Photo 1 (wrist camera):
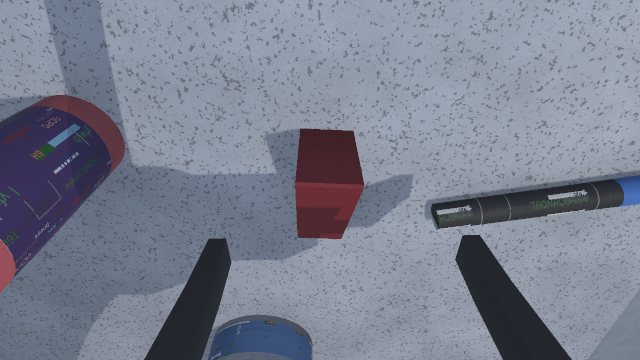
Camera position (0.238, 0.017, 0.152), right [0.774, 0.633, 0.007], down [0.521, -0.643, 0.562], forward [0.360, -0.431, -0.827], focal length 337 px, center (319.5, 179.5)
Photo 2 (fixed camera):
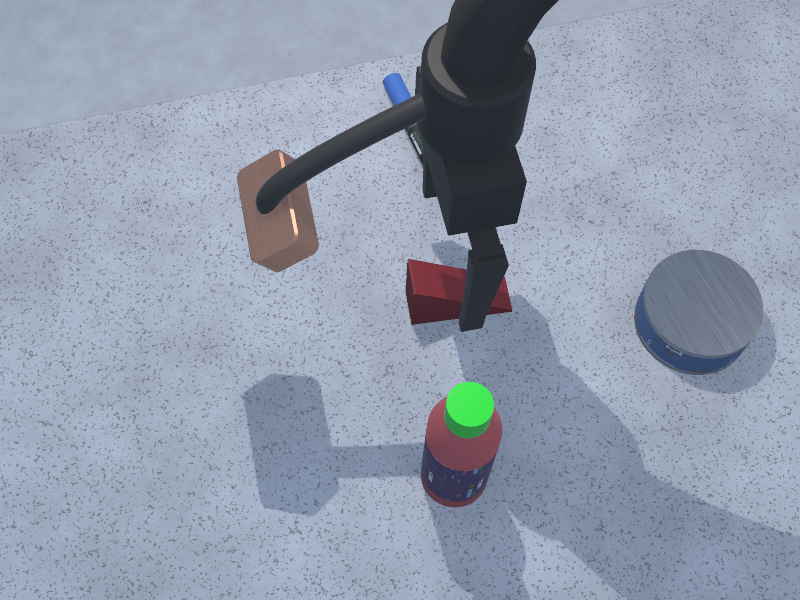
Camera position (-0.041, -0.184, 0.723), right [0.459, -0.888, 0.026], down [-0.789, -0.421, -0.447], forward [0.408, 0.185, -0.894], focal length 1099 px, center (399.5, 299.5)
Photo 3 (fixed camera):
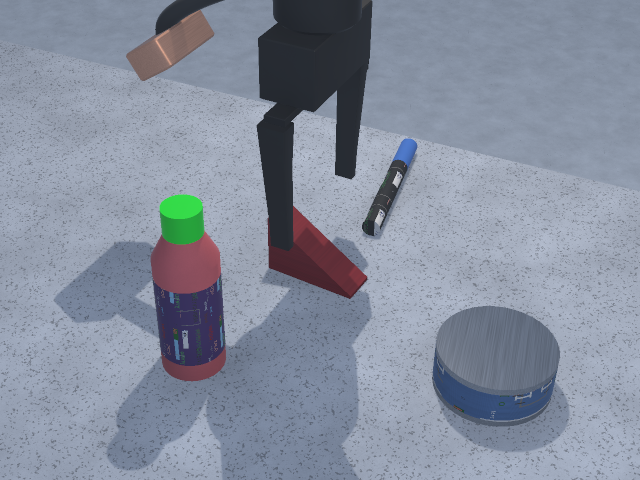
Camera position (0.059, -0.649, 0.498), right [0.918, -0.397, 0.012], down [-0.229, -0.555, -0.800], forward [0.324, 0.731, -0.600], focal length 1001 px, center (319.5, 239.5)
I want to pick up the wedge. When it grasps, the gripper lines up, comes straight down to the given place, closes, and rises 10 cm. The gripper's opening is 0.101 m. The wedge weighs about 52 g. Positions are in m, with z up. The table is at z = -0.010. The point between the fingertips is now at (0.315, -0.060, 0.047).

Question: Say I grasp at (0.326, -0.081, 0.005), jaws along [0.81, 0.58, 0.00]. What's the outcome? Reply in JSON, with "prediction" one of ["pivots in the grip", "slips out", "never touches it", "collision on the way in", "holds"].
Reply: {"prediction": "holds"}
